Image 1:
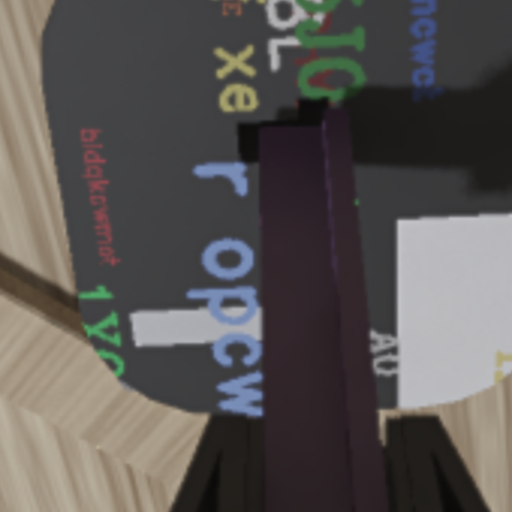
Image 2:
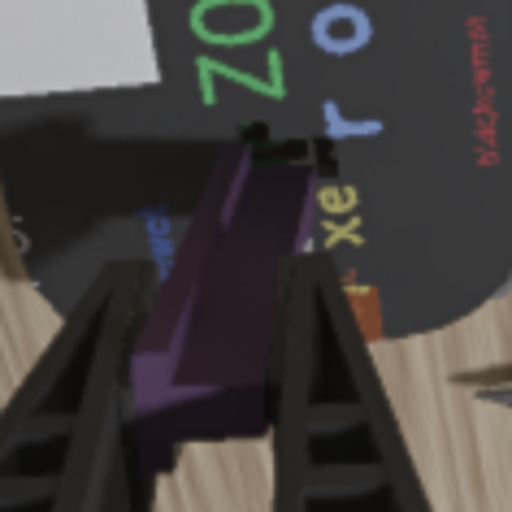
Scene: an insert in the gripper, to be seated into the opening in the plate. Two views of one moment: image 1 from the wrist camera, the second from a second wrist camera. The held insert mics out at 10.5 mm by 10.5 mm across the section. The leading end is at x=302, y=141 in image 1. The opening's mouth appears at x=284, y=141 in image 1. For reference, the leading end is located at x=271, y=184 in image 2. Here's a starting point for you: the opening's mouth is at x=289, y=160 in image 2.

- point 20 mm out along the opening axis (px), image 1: x=286, y=230
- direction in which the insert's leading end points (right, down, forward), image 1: [-0.02, -0.67, 0.74]
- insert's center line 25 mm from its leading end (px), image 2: x=248, y=258
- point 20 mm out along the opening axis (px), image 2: x=280, y=260
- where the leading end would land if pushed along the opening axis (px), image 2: x=272, y=172
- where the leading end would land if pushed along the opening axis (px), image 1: x=301, y=130
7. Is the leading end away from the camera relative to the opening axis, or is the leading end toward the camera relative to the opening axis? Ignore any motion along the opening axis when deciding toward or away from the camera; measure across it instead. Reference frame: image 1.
toward
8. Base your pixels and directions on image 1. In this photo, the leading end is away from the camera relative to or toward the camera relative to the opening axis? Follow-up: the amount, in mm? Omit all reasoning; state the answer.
1.4 mm toward
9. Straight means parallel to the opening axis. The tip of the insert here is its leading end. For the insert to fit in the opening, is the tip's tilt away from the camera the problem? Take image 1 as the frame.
No
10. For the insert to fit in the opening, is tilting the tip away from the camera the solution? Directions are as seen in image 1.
Yes
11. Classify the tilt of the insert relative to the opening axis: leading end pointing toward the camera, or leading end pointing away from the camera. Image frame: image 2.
away
